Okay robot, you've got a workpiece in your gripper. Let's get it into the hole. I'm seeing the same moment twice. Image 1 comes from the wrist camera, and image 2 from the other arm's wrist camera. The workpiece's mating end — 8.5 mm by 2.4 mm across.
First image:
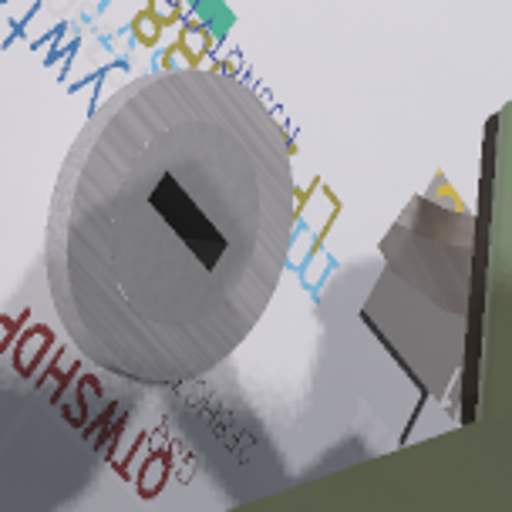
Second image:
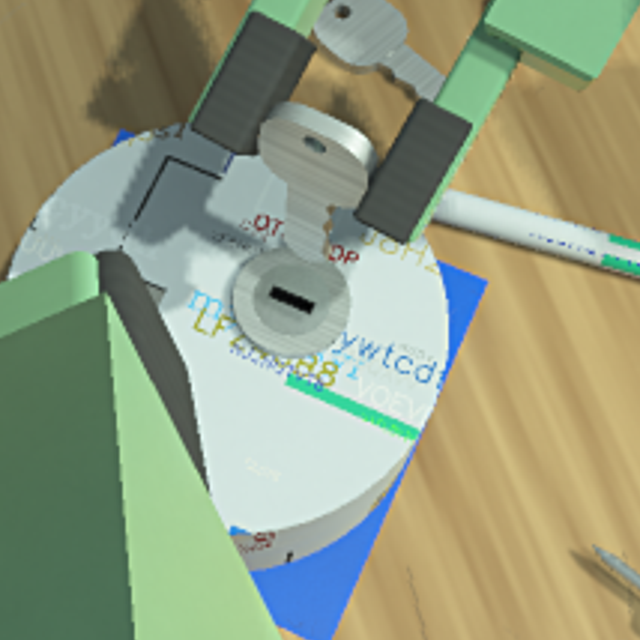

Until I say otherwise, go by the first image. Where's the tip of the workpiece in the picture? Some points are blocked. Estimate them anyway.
[394, 244]
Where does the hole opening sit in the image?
[188, 221]
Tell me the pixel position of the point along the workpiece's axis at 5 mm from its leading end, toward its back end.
[453, 257]
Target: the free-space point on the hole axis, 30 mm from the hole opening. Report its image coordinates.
[510, 254]
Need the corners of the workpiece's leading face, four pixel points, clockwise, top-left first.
[397, 217], [411, 243], [392, 271], [377, 245]
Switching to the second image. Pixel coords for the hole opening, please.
[291, 299]
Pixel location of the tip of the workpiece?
[307, 253]
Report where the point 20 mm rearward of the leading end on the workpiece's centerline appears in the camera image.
[313, 195]
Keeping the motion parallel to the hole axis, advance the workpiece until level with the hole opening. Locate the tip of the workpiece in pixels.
[297, 298]
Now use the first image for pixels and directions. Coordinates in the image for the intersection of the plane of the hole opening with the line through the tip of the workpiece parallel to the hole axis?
[176, 222]
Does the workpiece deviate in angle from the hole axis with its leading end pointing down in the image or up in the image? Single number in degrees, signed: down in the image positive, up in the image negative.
-5
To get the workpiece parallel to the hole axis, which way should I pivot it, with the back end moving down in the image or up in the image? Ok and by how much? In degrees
5° up
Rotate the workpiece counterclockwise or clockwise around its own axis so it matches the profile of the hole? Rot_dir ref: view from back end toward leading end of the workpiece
Counterclockwise
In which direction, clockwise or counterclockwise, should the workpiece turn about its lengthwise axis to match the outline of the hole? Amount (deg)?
5° counterclockwise
